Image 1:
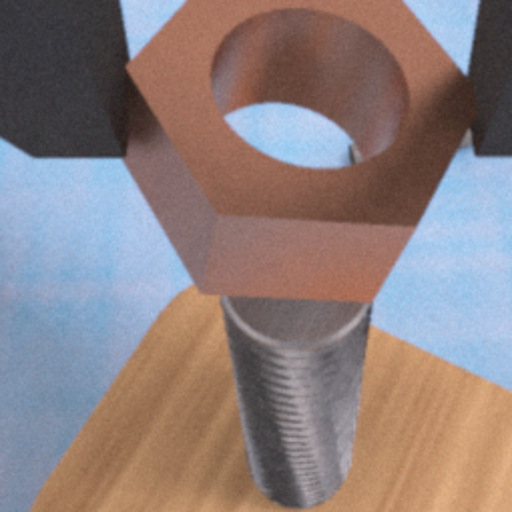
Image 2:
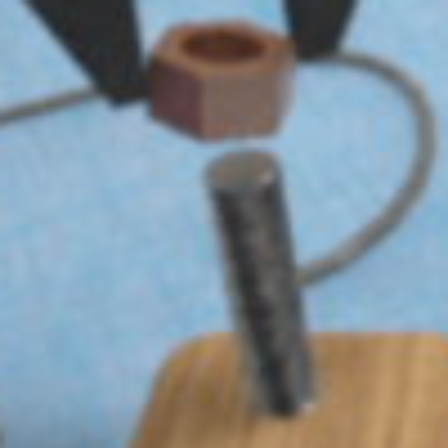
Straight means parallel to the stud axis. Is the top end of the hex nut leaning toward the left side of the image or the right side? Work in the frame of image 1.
Right side
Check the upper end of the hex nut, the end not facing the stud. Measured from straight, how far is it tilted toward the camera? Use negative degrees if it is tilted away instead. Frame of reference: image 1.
2°
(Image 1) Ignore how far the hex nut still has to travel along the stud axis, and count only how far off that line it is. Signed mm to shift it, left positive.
-0.9 mm
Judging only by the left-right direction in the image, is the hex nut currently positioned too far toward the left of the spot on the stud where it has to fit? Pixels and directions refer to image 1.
Yes
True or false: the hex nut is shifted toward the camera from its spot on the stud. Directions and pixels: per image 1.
False
